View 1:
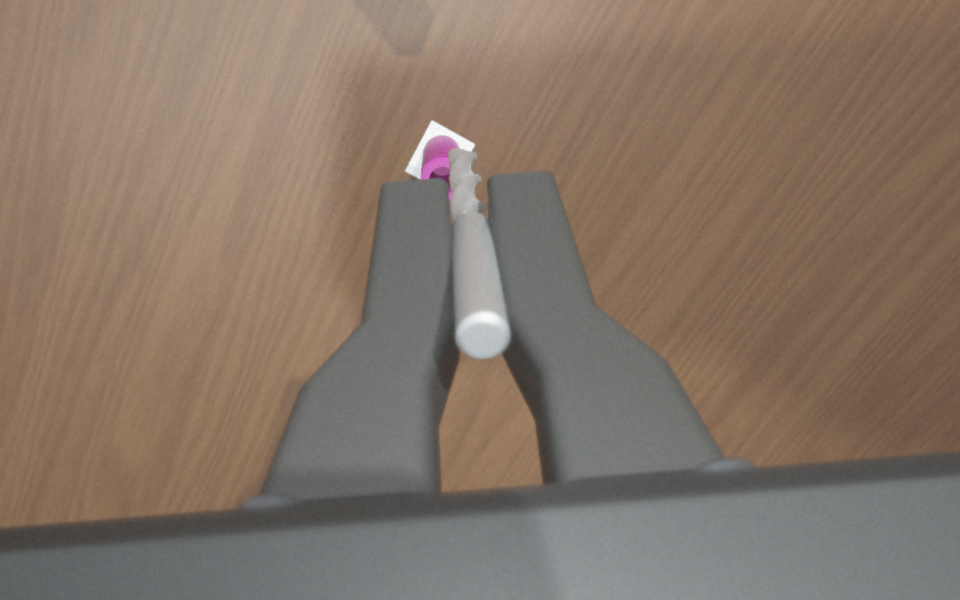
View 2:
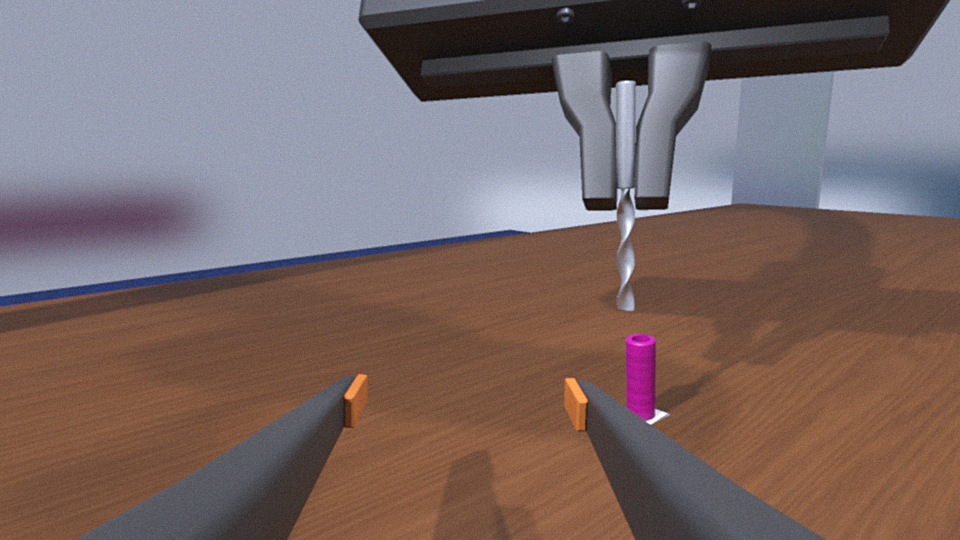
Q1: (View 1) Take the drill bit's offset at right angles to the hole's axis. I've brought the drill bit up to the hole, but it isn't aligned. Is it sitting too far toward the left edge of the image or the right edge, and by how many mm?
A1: The right edge, 4 mm
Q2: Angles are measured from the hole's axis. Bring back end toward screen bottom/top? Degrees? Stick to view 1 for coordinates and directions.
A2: Toward screen top, 4°
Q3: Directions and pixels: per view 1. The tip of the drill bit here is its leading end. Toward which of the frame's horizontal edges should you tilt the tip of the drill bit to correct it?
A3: Toward the bottom edge
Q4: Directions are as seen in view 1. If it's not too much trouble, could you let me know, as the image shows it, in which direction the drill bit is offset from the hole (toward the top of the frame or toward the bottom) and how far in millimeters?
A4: Toward the top of the frame, 8 mm
